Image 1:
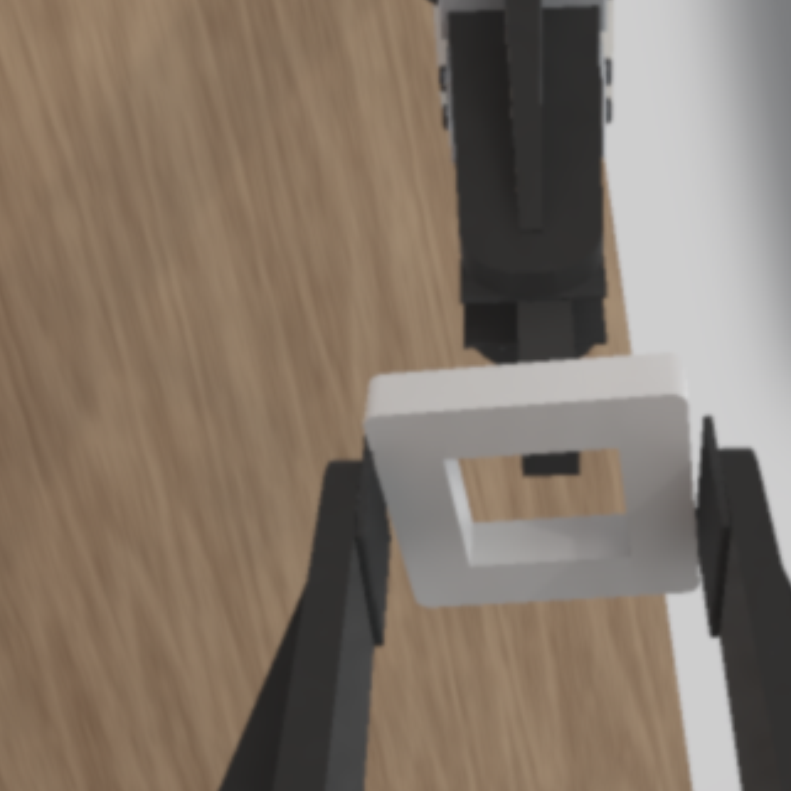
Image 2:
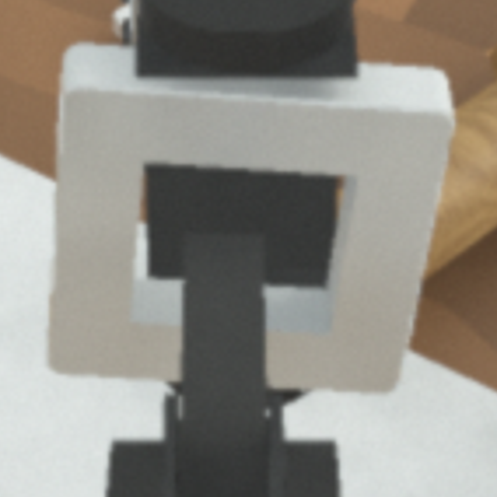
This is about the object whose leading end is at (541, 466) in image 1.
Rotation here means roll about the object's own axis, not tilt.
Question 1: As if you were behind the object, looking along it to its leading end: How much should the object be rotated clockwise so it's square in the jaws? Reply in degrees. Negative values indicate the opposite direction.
+5

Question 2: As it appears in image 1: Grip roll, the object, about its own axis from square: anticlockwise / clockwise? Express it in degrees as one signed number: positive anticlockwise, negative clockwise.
+5

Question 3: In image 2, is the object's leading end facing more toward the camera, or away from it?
toward
